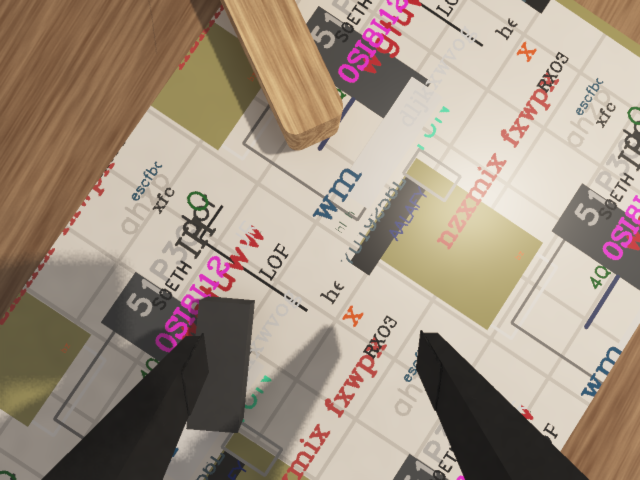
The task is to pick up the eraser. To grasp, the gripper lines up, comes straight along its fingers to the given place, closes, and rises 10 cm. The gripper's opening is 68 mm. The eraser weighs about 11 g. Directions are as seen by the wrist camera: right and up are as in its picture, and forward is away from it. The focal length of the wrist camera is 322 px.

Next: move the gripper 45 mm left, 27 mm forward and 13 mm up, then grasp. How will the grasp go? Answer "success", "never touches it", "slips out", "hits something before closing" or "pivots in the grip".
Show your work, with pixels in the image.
Open fingertips: (119, 297) and (288, 295)
Their height above the table: 20 mm
Way in: clear.
Between the pads: nothing. They close 5 mm short of it.
Answer: never touches it
